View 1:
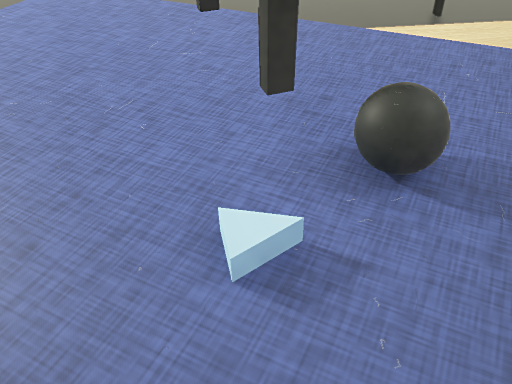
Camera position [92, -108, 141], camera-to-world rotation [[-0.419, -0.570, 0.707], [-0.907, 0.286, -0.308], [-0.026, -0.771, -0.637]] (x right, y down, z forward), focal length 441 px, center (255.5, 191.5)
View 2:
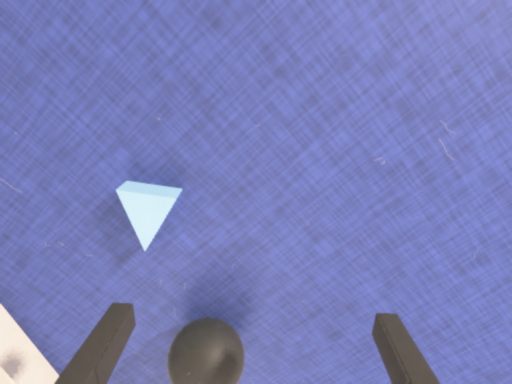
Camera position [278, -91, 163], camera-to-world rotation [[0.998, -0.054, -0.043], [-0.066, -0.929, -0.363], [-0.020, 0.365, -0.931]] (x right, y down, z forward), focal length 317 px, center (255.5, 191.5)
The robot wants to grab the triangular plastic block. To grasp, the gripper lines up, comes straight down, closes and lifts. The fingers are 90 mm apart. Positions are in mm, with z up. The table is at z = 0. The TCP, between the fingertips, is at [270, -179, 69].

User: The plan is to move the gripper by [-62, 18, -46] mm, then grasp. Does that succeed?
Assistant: No

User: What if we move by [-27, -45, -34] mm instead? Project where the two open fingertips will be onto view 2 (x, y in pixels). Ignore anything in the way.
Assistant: [125, 335] and [294, 342]

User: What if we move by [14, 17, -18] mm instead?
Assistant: [175, 248] and [396, 256]

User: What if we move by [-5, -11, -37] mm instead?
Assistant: [156, 278] and [337, 285]

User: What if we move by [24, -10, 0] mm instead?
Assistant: [200, 332] and [434, 341]

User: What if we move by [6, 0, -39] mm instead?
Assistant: [175, 255] and [359, 262]

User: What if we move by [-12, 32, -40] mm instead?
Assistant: [127, 197] and [323, 204]
